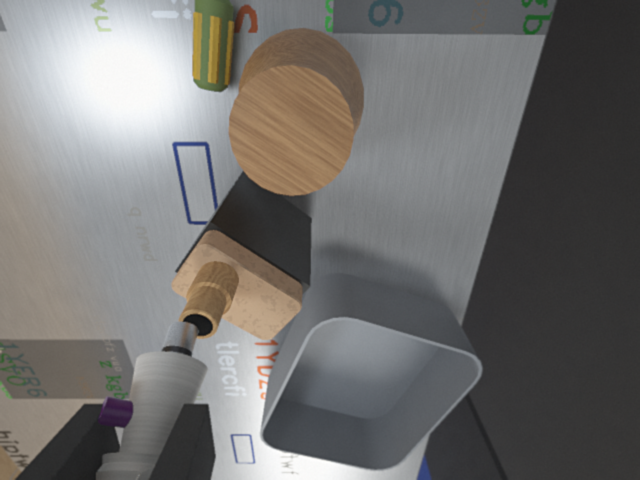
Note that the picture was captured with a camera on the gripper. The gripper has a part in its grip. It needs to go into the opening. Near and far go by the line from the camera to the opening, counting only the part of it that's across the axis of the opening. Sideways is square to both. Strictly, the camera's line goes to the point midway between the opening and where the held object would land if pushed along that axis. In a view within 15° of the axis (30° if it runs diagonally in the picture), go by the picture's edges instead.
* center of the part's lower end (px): (184, 328)
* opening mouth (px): (197, 325)
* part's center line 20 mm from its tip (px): (167, 382)
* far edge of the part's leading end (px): (181, 333)
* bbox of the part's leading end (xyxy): [170, 321, 198, 334]
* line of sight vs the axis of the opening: 46 degrees
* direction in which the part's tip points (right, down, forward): [0.02, -0.75, 0.66]
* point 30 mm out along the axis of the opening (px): (167, 393)
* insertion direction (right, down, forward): [0.00, -0.49, 0.87]
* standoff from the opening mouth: 3.4 mm
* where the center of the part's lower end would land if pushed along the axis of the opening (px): (187, 321)

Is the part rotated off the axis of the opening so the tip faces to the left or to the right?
left

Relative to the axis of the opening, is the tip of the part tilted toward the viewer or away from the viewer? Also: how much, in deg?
18 degrees toward
